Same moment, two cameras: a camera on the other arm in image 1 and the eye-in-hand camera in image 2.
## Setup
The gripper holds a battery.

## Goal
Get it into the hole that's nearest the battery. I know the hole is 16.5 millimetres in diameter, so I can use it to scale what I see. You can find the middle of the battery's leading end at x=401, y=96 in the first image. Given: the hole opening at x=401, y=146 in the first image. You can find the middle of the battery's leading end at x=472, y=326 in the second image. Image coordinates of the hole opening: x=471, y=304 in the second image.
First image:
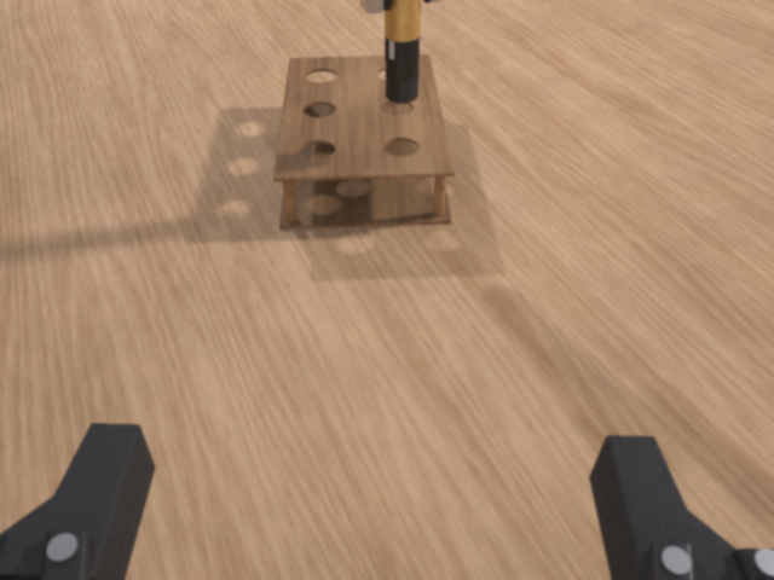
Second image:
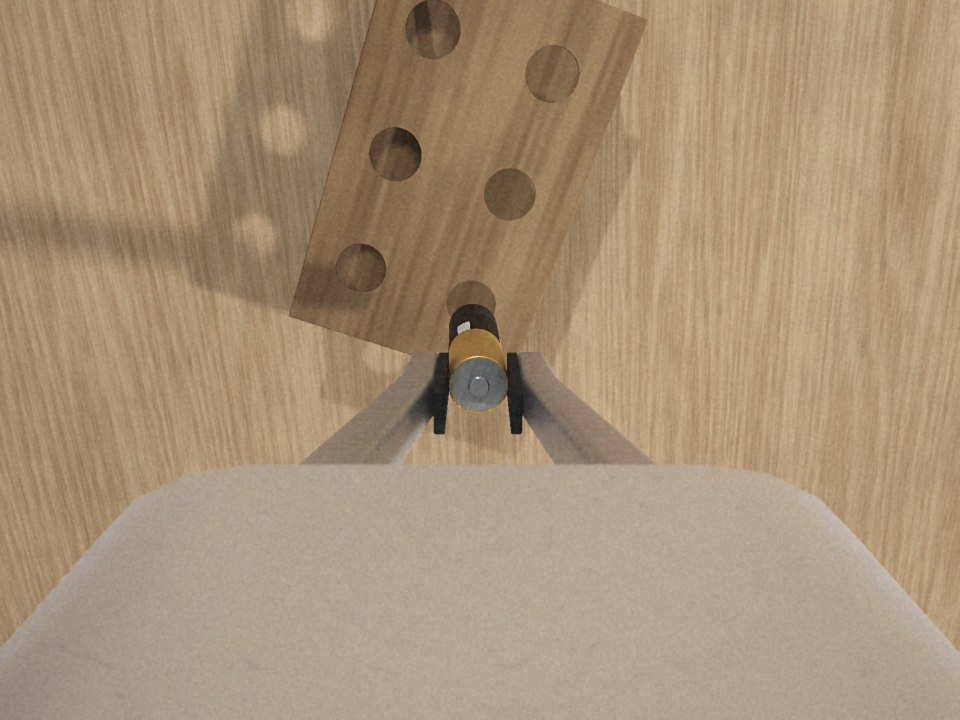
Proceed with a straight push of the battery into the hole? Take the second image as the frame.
Yes. It's lined up and straight, so push it straight in.
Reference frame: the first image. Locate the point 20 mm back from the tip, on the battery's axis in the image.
x=402, y=51
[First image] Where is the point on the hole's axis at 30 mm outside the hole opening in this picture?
x=401, y=84
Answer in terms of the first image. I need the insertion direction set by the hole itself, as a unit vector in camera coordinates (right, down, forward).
[0.01, 0.75, 0.66]
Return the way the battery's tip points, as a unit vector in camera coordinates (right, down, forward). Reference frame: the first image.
[0.00, 0.75, 0.66]
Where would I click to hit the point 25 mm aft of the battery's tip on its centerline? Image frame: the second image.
x=475, y=352
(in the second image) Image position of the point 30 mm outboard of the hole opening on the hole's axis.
x=473, y=330
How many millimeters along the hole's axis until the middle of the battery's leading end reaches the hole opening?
25 mm
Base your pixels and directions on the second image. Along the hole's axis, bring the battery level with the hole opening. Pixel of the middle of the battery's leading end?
x=471, y=305
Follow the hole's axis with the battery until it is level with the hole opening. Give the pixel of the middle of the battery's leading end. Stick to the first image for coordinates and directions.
x=401, y=147
